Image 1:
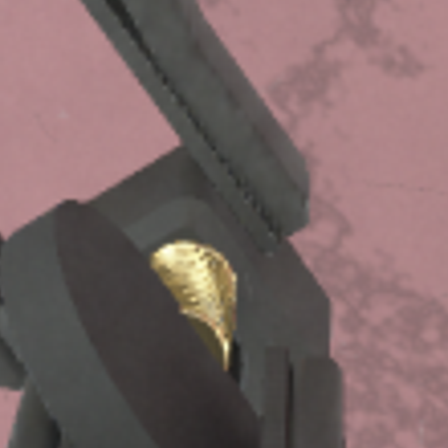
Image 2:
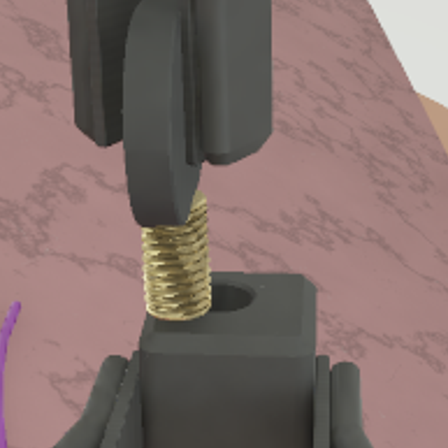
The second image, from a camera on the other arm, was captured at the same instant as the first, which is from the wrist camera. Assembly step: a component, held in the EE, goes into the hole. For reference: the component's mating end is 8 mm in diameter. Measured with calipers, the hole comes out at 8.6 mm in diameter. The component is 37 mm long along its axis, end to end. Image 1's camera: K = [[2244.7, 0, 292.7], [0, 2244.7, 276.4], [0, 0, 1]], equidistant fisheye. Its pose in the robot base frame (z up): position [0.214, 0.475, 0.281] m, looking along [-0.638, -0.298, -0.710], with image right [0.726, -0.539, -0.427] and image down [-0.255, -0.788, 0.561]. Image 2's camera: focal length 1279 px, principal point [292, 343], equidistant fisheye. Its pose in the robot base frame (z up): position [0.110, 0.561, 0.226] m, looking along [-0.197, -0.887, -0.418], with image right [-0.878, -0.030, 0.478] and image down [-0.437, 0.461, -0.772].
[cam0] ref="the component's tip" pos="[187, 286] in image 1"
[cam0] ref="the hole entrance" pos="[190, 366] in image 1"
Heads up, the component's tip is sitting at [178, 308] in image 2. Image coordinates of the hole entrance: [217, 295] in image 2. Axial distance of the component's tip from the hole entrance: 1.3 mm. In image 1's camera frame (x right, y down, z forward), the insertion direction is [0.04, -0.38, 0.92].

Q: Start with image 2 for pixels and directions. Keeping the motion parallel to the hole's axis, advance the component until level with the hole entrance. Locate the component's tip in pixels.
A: [178, 317]
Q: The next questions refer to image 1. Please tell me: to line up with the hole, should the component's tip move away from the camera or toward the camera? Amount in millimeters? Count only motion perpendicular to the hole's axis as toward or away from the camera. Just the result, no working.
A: away, 7 mm
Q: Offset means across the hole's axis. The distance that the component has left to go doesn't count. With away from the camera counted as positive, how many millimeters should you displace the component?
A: 7 mm
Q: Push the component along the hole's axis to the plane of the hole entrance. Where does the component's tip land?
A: [188, 280]
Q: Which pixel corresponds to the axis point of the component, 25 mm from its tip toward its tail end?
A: [167, 422]
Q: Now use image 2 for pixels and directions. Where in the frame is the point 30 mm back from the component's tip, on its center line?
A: [166, 62]
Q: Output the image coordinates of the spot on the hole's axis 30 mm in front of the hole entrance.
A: [216, 59]
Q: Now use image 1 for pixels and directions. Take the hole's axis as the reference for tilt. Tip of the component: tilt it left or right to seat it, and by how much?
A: Right by 1.6°
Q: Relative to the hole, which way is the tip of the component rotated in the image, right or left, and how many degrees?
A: Left, 1.6 degrees
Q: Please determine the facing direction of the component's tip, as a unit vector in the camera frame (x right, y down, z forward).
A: [0.01, -0.37, 0.93]
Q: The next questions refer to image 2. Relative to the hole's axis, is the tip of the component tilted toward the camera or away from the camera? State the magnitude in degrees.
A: toward, 0.9°
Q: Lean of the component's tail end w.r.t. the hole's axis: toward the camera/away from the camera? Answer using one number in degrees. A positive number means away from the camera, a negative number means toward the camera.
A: 0.9
